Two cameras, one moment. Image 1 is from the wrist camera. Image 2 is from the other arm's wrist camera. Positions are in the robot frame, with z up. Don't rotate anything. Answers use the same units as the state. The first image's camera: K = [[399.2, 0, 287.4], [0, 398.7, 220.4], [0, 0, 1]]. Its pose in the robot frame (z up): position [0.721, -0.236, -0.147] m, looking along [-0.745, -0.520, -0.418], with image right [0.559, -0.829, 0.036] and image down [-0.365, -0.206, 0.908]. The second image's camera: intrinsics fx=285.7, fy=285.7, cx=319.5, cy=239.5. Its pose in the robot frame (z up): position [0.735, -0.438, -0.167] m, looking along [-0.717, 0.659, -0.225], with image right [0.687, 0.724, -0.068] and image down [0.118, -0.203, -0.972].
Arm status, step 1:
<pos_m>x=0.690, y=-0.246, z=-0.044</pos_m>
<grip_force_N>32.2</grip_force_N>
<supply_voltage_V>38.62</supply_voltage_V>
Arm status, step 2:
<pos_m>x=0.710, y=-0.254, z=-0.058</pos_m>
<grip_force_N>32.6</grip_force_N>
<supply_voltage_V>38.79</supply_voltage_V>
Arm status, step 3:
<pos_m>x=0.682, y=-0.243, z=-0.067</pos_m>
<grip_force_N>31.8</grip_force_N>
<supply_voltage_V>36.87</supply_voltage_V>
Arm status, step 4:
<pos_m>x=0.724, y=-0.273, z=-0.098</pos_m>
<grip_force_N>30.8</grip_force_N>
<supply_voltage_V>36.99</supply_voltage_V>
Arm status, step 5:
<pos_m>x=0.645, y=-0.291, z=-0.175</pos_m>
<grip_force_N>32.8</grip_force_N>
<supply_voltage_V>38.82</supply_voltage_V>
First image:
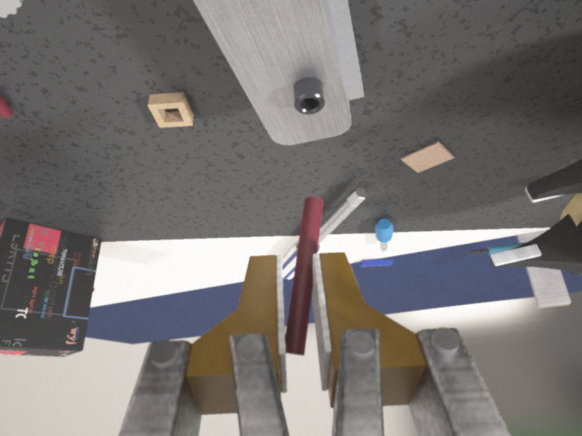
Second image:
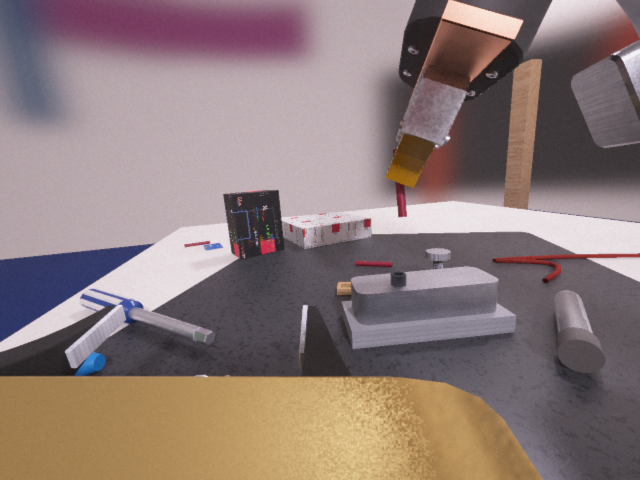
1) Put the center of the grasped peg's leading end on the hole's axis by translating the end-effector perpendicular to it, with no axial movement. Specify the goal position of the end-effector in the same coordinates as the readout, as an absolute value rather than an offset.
x=0.643, y=-0.293, z=-0.175
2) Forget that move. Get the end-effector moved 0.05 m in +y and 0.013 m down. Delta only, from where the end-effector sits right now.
x=0.000, y=0.050, z=-0.013
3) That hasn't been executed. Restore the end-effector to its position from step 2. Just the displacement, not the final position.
x=0.065, y=0.037, z=0.117
